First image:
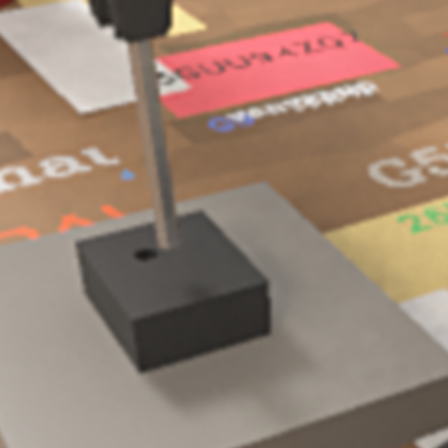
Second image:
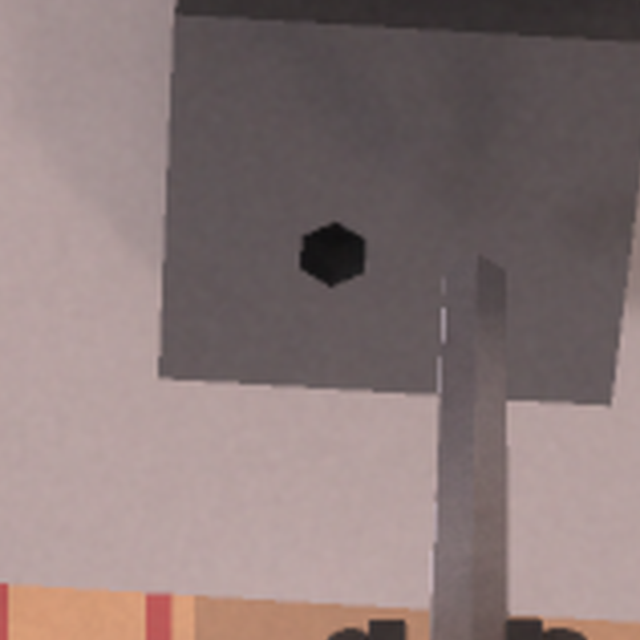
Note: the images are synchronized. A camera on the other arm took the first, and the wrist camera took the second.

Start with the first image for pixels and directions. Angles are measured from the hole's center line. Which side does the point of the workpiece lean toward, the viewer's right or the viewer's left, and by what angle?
The viewer's right, 2°
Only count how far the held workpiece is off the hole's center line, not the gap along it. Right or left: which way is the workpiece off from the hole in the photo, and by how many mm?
Right, 5 mm
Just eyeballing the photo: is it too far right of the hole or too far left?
It's too far right.
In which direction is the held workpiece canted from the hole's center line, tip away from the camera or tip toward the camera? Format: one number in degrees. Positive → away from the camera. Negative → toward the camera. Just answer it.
-3
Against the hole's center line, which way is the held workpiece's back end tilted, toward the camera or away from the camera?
away
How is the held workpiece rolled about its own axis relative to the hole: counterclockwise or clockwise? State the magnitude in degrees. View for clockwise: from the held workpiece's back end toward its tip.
0 deg
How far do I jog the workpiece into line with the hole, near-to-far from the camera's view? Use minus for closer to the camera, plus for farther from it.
+8 mm
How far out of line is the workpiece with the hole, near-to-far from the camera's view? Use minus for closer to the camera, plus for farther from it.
-8 mm
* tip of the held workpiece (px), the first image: (170, 245)
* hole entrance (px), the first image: (146, 254)
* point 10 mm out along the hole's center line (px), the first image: (140, 209)
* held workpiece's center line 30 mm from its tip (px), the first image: (146, 89)
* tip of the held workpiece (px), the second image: (474, 280)
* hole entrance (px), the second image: (333, 254)
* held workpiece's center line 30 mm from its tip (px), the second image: (469, 557)
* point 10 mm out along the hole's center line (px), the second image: (333, 328)
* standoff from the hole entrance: 6 mm
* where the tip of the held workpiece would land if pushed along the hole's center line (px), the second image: (469, 235)
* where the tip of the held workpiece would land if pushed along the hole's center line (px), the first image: (173, 273)
